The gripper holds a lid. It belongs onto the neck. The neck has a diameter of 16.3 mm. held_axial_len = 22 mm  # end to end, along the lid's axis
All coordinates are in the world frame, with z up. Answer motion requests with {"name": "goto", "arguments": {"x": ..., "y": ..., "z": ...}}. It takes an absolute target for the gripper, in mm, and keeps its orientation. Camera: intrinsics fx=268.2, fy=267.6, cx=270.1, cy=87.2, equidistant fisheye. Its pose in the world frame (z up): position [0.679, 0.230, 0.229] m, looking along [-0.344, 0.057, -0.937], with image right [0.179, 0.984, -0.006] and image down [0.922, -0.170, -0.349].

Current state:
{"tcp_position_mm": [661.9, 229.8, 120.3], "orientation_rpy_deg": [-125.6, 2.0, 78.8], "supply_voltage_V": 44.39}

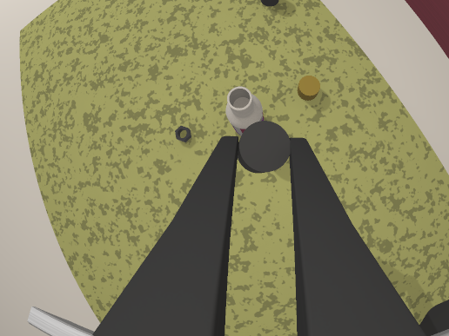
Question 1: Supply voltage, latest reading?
44.39 V
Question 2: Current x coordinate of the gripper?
661.9 mm
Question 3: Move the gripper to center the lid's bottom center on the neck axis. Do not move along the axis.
{"name": "goto", "arguments": {"x": 622.1, "y": 222.7, "z": 120.3}}
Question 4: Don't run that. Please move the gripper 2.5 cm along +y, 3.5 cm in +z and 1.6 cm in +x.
{"name": "goto", "arguments": {"x": 677.9, "y": 254.8, "z": 155.3}}
